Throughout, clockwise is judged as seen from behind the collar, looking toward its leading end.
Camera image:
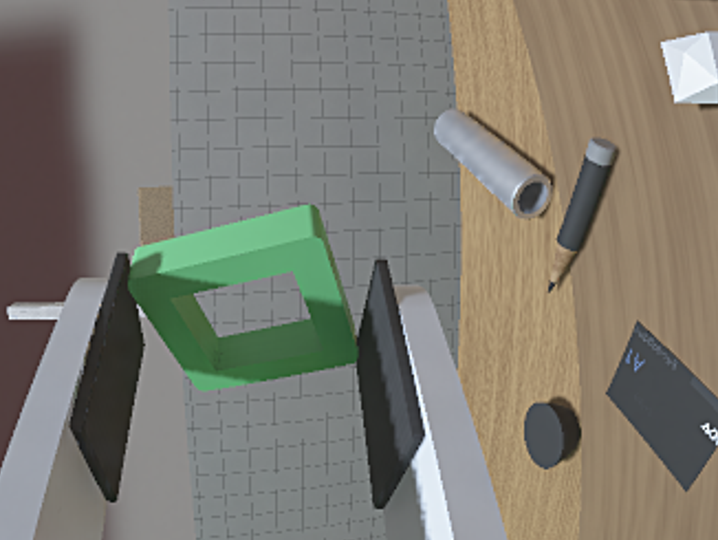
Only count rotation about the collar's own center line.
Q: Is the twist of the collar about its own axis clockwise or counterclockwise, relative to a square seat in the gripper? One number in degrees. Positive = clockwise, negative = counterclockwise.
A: -20
